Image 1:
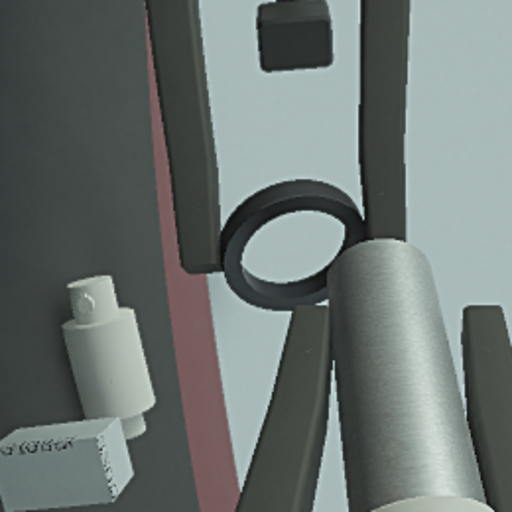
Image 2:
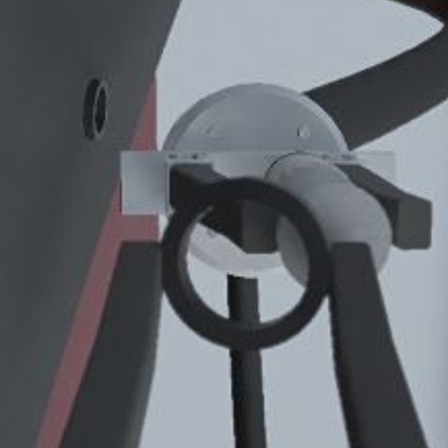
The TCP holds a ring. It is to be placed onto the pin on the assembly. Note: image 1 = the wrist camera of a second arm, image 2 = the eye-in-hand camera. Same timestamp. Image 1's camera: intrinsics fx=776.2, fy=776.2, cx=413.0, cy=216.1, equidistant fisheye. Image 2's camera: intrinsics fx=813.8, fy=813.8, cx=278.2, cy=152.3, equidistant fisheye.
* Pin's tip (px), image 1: [379, 279]
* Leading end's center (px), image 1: [297, 256]
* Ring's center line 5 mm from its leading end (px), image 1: [292, 242]
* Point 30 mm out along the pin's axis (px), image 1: [366, 196]
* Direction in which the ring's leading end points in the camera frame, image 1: [0.35, 0.60, -0.72]
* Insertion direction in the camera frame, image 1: [0.14, 0.63, -0.77]
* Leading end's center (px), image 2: [248, 260]
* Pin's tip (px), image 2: [335, 240]
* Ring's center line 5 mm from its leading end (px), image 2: [243, 265]
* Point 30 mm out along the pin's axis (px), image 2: [353, 266]
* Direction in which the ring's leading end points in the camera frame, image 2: [0.18, -0.04, 0.98]
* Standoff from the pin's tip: 6 mm
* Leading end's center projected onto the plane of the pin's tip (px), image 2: [248, 255]
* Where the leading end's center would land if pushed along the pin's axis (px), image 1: [298, 275]

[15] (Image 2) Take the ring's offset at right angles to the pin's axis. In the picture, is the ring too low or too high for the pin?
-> It's too low in the picture.

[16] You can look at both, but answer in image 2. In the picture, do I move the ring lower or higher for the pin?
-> Move it higher in the picture.

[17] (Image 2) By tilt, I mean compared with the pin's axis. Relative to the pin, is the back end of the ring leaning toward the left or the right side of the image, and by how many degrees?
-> Toward the left side, 12.1 degrees

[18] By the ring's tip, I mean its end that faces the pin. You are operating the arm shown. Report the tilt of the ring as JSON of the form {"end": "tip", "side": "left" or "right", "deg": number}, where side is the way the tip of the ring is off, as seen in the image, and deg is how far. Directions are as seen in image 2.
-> {"end": "tip", "side": "right", "deg": 12.1}
